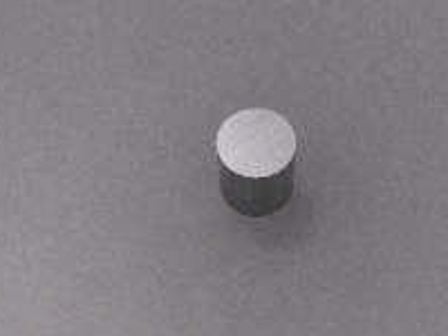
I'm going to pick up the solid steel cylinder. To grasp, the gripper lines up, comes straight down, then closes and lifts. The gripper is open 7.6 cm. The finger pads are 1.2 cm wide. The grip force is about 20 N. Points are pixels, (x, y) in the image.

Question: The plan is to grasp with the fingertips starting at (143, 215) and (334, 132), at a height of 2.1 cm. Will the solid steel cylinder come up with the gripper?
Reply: Yes.
